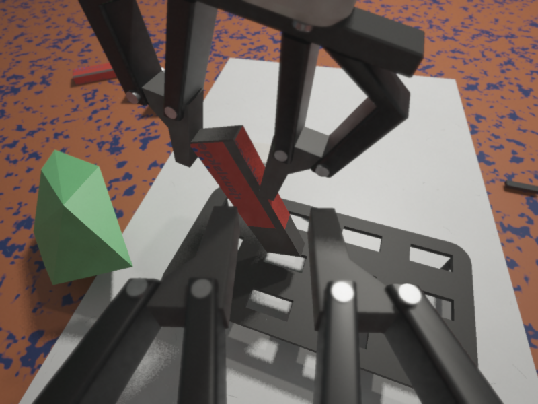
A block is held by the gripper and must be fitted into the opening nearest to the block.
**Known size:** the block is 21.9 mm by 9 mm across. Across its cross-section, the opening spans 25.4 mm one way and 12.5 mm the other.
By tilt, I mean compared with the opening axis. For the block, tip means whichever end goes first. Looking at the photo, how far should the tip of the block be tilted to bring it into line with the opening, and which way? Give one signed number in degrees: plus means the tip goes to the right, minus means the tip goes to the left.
-20°
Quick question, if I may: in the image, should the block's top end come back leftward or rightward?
It should come back 20° rightward.
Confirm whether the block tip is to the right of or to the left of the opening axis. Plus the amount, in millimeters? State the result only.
right, 0.2 mm
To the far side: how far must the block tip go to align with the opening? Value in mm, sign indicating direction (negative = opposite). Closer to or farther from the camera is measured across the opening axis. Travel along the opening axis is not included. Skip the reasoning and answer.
0.0
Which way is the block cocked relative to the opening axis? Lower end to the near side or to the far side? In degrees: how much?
0 degrees
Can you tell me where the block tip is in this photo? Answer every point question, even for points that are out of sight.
(285, 248)
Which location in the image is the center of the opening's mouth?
(285, 258)
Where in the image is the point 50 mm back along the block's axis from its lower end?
(253, 196)
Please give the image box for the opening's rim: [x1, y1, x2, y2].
[262, 244, 307, 273]
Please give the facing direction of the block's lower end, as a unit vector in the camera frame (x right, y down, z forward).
[0.35, 0.61, 0.71]
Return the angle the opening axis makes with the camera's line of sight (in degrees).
28 degrees
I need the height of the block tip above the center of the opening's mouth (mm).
12.9 mm
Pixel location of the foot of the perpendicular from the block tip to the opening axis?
(285, 248)
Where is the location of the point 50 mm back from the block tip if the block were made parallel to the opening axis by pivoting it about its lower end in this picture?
(289, 194)
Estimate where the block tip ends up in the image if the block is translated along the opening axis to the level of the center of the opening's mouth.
(285, 258)
